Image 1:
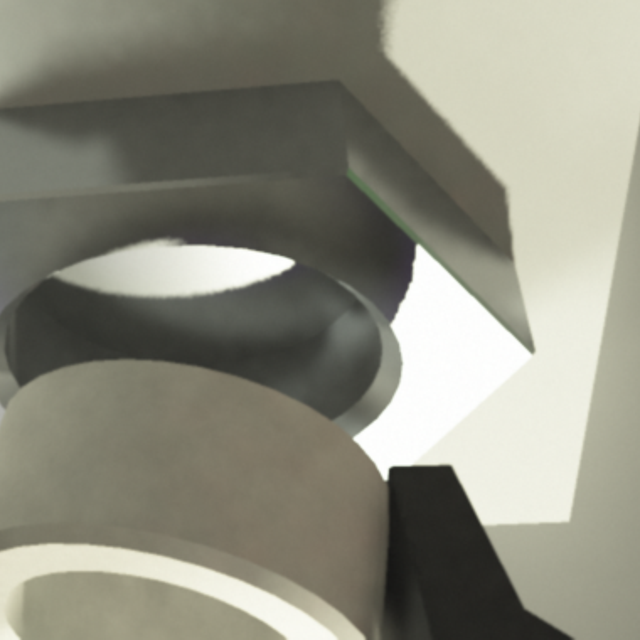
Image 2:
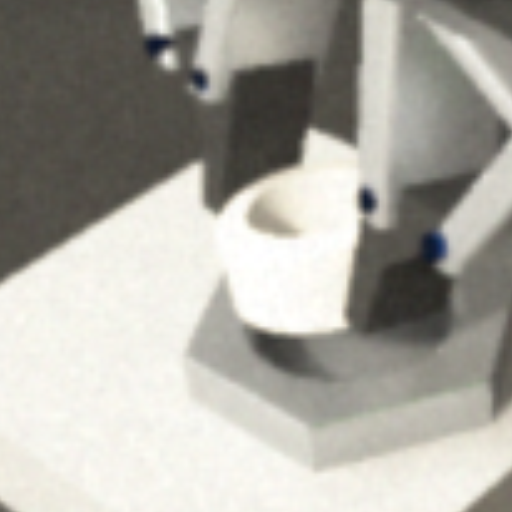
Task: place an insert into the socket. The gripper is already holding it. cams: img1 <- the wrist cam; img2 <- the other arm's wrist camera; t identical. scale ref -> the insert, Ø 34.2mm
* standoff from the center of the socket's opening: 8 mm
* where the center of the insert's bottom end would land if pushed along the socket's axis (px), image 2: x=340, y=317

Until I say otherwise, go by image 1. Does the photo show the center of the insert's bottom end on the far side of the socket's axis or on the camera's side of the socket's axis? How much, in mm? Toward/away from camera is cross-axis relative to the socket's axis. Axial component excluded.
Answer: far side, 3 mm
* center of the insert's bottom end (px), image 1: x=190, y=475
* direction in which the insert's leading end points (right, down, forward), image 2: [0.18, 0.87, 0.45]
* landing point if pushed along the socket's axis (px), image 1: x=191, y=390
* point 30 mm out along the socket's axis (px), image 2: x=334, y=162
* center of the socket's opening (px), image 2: x=352, y=310
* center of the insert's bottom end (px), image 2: x=335, y=278

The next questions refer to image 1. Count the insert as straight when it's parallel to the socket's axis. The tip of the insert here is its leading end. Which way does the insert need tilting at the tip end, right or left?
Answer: Left

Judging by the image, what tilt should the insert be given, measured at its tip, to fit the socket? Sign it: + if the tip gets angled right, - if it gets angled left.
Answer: -11°

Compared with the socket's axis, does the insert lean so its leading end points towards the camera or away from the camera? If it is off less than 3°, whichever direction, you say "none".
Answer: none
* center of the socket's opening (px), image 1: x=192, y=375
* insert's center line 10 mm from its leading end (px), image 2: x=322, y=225
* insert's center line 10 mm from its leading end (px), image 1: x=166, y=591
